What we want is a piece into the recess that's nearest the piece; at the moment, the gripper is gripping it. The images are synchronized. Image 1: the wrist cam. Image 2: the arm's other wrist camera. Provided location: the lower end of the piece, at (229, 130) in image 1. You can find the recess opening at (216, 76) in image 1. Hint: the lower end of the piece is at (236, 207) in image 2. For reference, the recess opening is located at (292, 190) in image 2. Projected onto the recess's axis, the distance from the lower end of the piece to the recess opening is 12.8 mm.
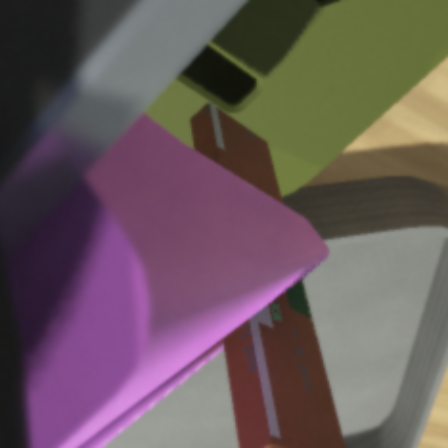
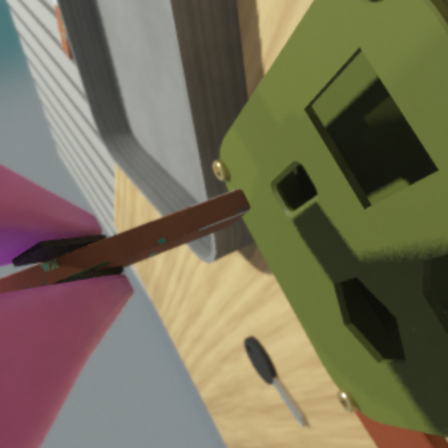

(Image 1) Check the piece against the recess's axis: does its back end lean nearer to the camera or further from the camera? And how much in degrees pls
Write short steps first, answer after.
If it were straight, the piece would be seen about 40° from end-on
It's seen about 39° from end-on
Its back end leans 40 - 39 = 1° nearer to the camera, so its tip points further from the camera
=> 1° nearer

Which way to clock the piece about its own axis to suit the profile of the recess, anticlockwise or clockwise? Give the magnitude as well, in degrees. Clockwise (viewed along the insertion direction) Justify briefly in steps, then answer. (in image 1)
Across its tip, its midline runs from (221, 136) to (236, 123)
Matched to the recess, that would run from (221, 136) to (236, 123)
So it's rolled about 0°
=> 0°

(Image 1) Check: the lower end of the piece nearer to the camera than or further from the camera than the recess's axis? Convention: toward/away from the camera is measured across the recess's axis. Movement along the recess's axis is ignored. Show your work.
Image 1: tip at (229, 130), recess at (216, 76)
Image 2: tip at (236, 207), recess at (292, 190)
Let g be the gap along the axis, d the offset away from image 1's camera, and s the offset to the right in image 1
s ≈ -1.0 mm
In image 1 it looks 9.3 mm out along the axis: 0.59 g + 0.81 d = 9.3
In image 2 it looks 12.1 mm out along the axis: 0.9 g + 0.4 d + 0.19 s = 12.1
Solving: g = 12.6 mm, d = 2.3 mm
=> Further

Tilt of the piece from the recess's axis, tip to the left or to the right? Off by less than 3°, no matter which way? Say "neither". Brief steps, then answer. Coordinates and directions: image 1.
Tip at (229, 130)
50 mm back along its center line: (278, 370)
If it were straight, that would be at (310, 366)
The difference has a component of 31.6 px to the left
At about 7.79 px/mm, that's 31.6 / 7.79 = 4.1 mm
Its back end leans asin(4.1 / 50) = 5° that way, so its tip points to the right
=> Right
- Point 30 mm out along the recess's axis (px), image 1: (255, 185)
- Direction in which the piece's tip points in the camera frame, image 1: [-0.19, -0.68, 0.71]
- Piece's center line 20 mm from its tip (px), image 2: (153, 239)
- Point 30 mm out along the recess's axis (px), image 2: (171, 247)
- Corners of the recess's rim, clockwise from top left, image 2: (271, 187), (298, 162), (317, 194), (287, 215)
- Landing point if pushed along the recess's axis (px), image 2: (285, 184)
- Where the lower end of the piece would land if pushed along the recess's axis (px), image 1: (214, 87)

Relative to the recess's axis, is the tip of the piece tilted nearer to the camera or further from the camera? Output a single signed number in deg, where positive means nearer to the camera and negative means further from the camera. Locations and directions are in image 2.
-3
